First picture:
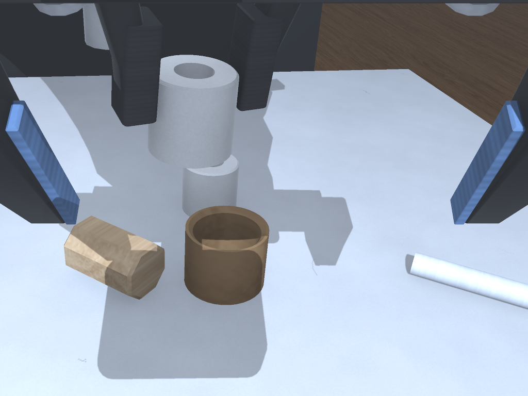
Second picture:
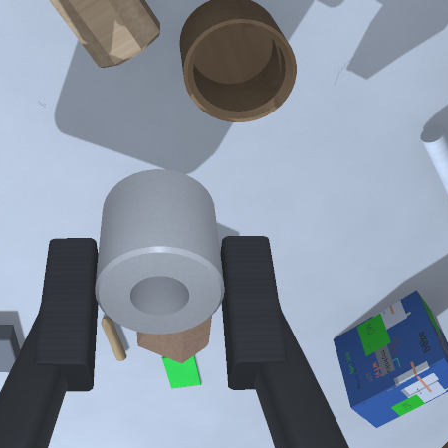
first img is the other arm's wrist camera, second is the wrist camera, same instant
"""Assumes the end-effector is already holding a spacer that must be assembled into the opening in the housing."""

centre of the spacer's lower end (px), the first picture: [190, 146]
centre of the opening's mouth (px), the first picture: [227, 227]
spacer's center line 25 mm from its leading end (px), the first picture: [194, 77]
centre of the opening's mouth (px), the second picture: [240, 72]
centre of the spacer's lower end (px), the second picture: [158, 215]
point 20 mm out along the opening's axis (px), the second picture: [250, 99]
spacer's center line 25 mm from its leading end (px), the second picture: [159, 288]
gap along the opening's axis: 50 mm
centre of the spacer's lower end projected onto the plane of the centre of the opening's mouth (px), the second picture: [157, 123]
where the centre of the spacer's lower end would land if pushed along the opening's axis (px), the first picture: [187, 265]
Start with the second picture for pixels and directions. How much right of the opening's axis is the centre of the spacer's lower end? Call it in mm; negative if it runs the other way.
-29
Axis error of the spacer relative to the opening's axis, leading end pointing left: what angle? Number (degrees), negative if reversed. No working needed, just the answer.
-0.6
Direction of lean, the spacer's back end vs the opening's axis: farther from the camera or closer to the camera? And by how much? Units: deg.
farther, 3.7°
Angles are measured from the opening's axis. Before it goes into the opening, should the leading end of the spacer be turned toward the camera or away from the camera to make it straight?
away
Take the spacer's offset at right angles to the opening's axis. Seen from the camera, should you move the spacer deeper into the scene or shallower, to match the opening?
Shallower
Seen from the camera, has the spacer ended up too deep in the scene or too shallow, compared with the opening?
Too deep
